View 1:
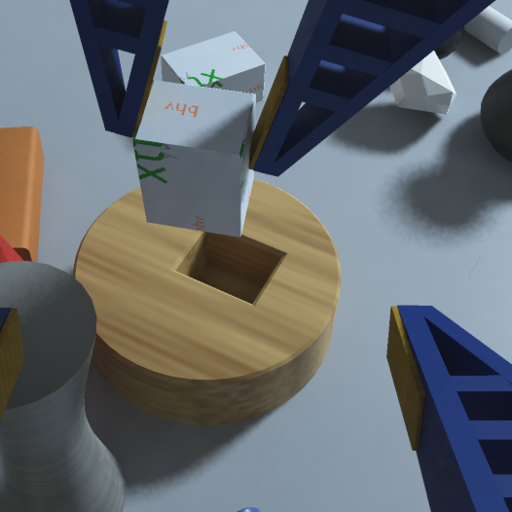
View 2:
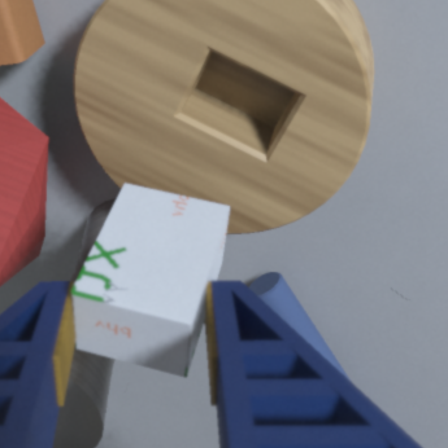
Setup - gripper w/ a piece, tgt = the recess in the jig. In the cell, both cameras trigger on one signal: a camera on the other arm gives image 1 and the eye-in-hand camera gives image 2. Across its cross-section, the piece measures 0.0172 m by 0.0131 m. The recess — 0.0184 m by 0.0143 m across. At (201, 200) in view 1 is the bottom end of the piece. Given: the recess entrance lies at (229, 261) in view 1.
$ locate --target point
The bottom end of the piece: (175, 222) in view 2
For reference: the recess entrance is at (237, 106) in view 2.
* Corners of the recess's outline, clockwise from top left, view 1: (207, 223), (282, 254), (252, 301), (175, 268)
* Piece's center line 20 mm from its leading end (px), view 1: (196, 132)
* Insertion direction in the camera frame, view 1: [0.00, 0.66, 0.75]
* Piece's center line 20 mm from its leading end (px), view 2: (138, 314)
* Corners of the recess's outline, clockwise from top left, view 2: (208, 51), (300, 97), (264, 157), (179, 114)
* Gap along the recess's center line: 28.0 mm
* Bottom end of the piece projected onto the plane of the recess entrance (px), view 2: (211, 144)
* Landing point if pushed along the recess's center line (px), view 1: (202, 292)
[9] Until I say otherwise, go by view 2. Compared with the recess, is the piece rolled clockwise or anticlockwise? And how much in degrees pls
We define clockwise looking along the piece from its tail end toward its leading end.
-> Anticlockwise, 17°
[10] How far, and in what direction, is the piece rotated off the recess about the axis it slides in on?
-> 17 degrees counterclockwise
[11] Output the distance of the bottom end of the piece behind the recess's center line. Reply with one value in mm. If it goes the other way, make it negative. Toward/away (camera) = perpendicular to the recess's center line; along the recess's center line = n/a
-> +9.8
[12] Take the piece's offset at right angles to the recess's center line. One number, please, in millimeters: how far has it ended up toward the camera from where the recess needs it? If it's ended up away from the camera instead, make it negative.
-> -9.8 mm
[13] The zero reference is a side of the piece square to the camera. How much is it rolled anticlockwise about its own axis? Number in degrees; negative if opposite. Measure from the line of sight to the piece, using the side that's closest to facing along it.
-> +12
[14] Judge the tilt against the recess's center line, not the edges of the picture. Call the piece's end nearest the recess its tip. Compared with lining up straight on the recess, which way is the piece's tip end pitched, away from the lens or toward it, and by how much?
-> Toward the lens, 9°
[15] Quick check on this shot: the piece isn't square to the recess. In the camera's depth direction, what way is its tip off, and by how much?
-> Toward the camera, 9°
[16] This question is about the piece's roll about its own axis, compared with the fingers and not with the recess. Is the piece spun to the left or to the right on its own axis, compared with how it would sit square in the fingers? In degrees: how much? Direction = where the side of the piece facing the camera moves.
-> Right, 3°
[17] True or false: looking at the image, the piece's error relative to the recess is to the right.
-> False
